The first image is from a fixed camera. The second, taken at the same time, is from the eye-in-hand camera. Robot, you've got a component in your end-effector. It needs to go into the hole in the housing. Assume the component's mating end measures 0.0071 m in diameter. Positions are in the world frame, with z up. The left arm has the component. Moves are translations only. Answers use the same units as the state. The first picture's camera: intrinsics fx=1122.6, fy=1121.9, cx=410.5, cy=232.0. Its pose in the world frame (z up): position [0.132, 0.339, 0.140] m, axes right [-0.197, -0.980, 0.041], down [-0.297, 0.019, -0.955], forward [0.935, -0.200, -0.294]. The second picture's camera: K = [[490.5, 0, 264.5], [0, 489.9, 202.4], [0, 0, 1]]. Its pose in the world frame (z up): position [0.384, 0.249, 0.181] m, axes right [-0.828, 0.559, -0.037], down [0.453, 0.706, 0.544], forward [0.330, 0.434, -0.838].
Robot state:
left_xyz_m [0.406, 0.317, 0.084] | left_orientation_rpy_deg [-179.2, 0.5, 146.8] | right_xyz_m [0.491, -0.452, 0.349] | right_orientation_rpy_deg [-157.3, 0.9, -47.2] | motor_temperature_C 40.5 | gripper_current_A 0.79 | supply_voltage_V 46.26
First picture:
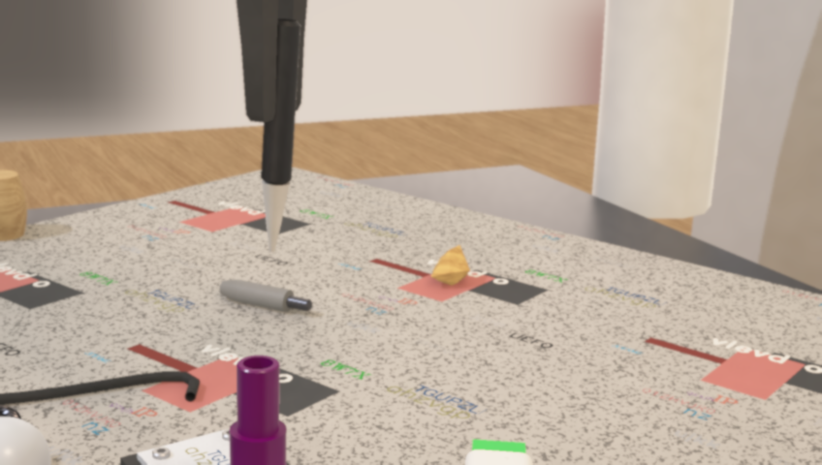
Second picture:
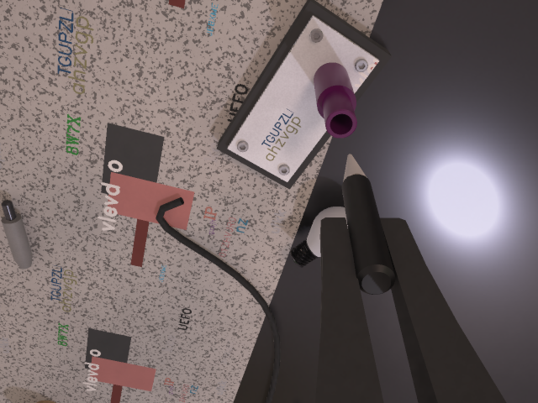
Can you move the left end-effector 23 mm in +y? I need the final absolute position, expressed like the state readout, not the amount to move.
[0.406, 0.340, 0.084]
